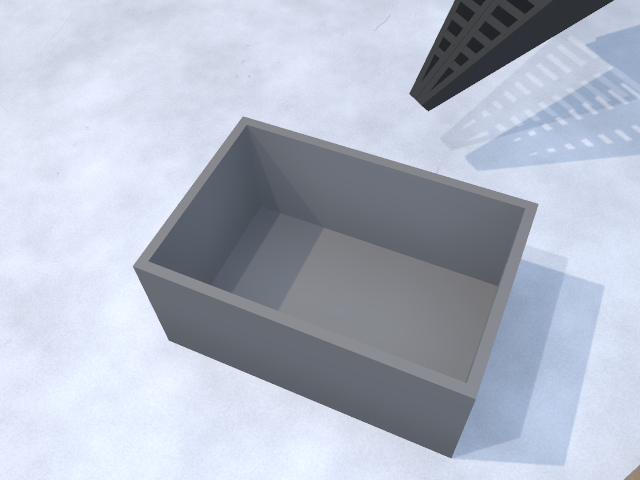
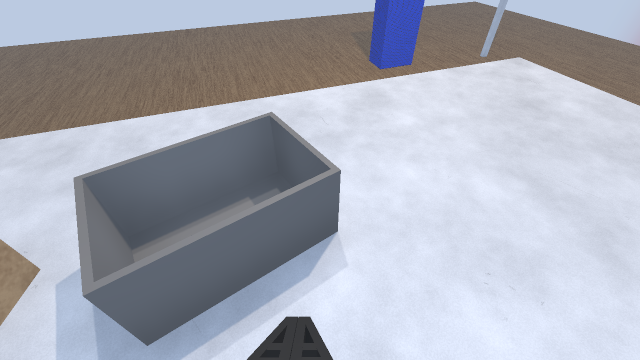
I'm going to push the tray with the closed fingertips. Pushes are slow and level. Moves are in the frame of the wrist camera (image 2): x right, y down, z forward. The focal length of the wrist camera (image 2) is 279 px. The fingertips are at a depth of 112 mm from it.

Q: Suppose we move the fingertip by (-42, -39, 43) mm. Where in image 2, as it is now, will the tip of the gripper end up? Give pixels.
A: (228, 213)

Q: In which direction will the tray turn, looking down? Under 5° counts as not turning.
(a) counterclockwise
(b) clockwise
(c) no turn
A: c
